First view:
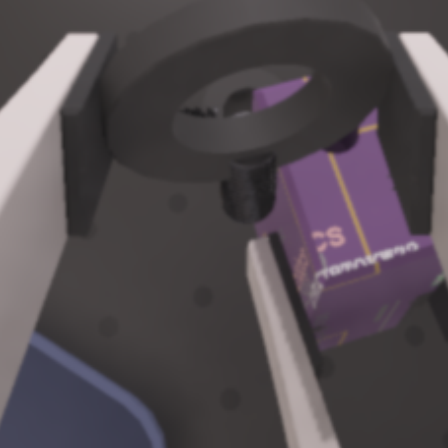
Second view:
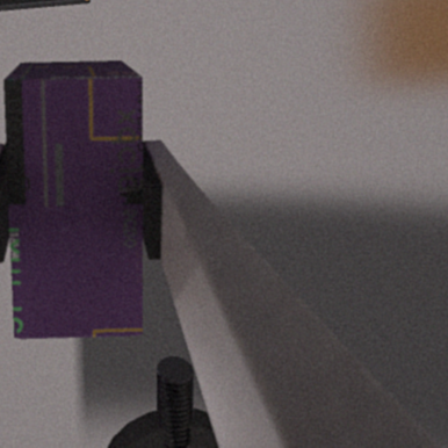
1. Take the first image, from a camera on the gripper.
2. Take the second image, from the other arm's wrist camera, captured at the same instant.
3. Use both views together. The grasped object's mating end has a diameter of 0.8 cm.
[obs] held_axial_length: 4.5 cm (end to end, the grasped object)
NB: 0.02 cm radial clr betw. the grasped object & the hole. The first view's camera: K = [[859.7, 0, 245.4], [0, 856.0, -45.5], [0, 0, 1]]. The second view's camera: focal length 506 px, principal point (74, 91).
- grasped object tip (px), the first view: (248, 198)
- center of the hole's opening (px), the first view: (334, 129)
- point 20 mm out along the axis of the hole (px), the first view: (349, 71)
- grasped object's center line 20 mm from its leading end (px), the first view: (248, 129)
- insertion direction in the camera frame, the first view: [-0.03, 0.59, 0.80]
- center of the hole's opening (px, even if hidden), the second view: (83, 278)
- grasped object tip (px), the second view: (175, 368)
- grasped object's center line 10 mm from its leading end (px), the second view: (174, 407)
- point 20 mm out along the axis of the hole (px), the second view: (84, 356)
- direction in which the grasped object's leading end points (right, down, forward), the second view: [-0.04, -0.98, -0.21]
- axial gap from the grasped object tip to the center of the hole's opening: 14 mm
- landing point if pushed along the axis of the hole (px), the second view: (175, 305)
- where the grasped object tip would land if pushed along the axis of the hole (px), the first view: (245, 232)
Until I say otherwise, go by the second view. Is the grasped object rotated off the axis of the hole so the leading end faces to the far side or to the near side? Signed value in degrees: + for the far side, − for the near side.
-4
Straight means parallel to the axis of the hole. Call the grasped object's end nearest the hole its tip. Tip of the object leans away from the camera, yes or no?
No
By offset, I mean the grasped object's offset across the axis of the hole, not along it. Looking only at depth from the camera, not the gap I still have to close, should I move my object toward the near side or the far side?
Toward the far side.
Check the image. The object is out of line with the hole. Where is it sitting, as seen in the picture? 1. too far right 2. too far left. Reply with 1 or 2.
1
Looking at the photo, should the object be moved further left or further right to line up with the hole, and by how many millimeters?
Further left, 20 mm
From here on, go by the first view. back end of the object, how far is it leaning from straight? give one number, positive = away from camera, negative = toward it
+3°
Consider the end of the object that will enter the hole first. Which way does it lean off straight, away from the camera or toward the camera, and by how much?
Toward the camera, 3°
